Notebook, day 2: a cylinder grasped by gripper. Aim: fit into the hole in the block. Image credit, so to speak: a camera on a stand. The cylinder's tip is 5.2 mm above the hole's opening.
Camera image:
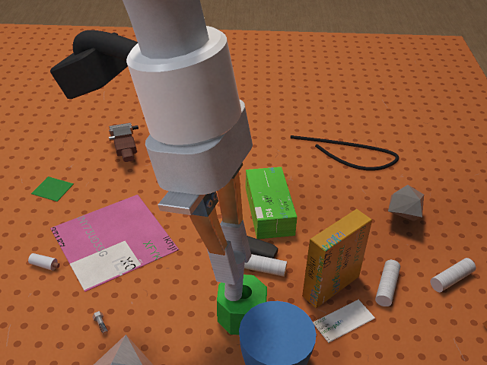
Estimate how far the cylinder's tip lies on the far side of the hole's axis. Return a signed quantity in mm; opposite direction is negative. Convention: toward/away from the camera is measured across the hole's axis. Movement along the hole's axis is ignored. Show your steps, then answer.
Tip at [233, 294], hole at [243, 291]
Gap along the axis ≈ 5.2 mm
Pushed straight in, it lands at [233, 298]
Its miss has a component of 6.5 px to the near side
Scale that way ≈ 0.95 px/mm
Offset = 6.5 / 0.95 = 6.8 mm
Answer: -6.8
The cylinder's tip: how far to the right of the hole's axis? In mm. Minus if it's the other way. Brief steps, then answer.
Tip at [233, 294], hole at [243, 291]
Gap along the axis ≈ 5.2 mm
Pushed straight in, it lands at [233, 298]
Its miss has a component of 9.8 px left
Scale that way ≈ 1.19 px/mm
Offset = 9.8 / 1.19 = 8.2 mm
Answer: -8.2
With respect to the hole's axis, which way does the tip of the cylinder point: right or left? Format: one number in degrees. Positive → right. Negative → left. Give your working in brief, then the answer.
Tip at [233, 294]
30 mm back along its center line: [234, 270]
If it were straight, that would be at [233, 270]
The difference has a component of 1.5 px right
At about 1.25 px/mm, that's 1.5 / 1.25 = 1.2 mm
Its rear end leans asin(1.2 / 30) = 2° that way, so its tip points left
Answer: -2
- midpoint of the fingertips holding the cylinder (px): [234, 268]
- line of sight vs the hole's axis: 38°
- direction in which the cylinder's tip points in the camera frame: [-0.06, 0.77, 0.64]
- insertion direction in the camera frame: [-0.02, 0.76, 0.65]
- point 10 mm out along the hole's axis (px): [243, 284]
